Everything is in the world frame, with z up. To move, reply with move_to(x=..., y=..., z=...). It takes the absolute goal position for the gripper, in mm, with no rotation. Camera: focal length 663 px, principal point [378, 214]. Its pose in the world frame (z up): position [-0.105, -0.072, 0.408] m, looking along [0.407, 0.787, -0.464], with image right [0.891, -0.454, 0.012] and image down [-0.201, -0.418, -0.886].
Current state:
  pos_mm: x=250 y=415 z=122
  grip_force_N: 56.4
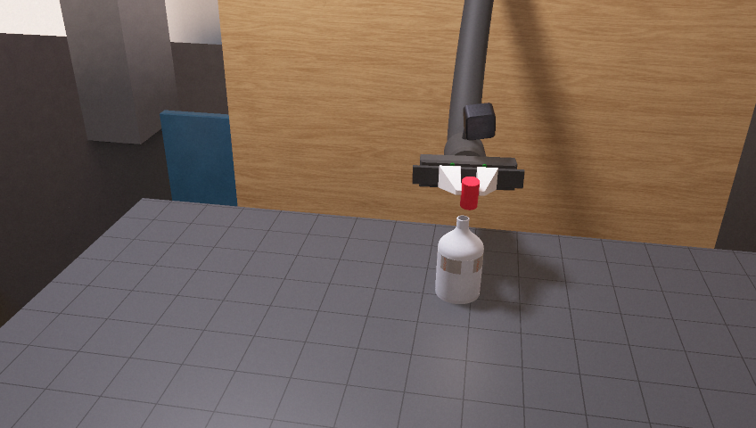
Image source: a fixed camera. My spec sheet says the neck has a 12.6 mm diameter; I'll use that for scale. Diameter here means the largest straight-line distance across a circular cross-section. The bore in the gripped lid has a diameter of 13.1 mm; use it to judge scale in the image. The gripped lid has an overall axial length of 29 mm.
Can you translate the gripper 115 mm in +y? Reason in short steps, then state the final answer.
Now at x=250 y=415 z=122
Move by x=0 y=115 z=0
x: 250 + 0 = 250
y: 415 + 115 = 530
z: 122 + 0 = 122
Answer: move_to(x=250, y=530, z=122)
